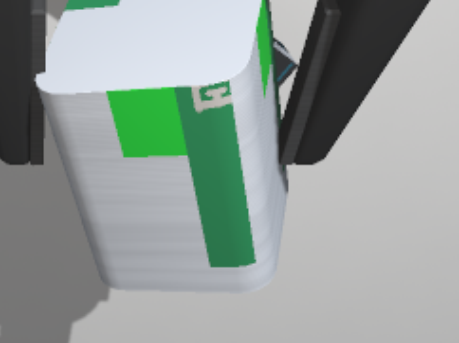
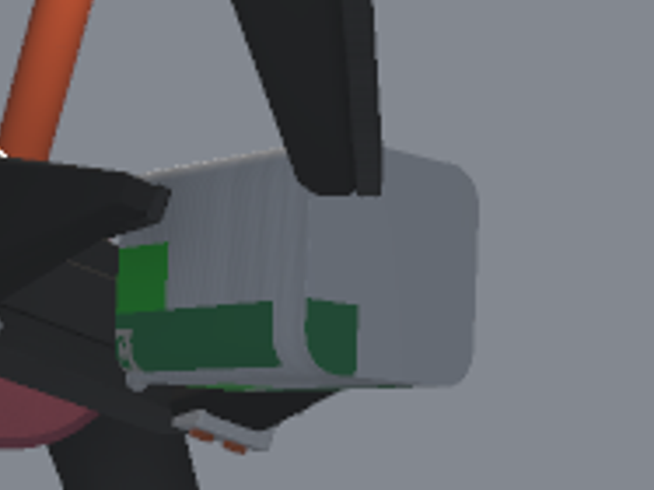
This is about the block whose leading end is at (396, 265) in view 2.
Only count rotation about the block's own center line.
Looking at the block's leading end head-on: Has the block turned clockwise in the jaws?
No
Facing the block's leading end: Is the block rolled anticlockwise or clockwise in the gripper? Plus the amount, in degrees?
Anticlockwise, 16°
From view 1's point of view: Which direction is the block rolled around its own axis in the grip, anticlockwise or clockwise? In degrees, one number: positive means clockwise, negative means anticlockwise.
16
